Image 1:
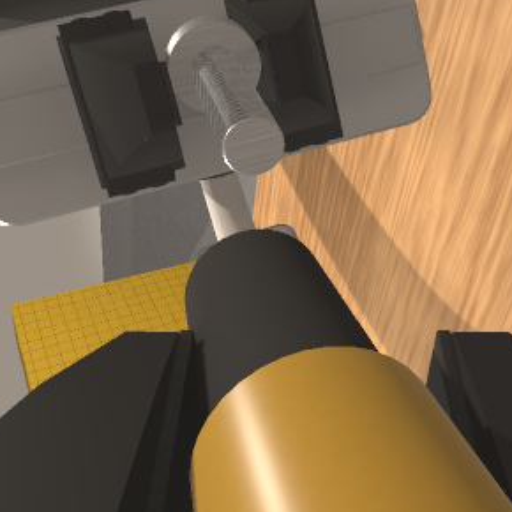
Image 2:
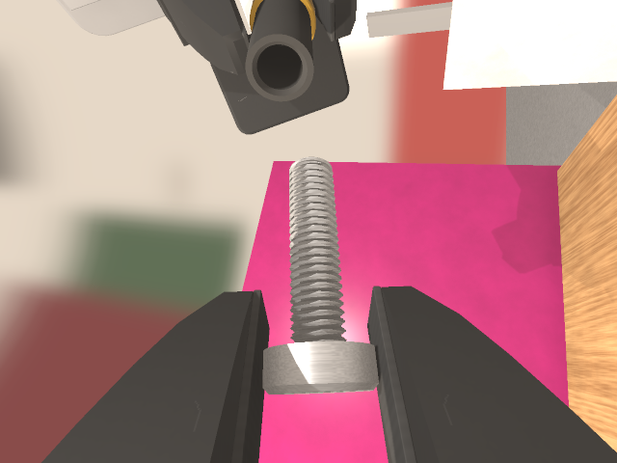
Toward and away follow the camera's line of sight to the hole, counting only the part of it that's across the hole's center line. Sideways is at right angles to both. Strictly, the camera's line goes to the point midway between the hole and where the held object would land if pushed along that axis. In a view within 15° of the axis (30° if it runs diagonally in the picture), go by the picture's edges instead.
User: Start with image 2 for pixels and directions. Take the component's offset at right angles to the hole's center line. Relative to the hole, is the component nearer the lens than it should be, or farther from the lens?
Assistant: Farther
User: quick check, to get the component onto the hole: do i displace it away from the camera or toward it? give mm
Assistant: toward the camera, 10 mm
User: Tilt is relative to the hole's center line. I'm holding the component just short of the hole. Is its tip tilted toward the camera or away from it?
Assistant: Toward the camera.
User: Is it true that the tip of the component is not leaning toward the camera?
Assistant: No
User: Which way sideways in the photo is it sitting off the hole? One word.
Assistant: right
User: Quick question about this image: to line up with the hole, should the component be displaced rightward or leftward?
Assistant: It should be displaced leftward.
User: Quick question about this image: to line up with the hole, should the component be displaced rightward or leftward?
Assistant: It should be displaced leftward.
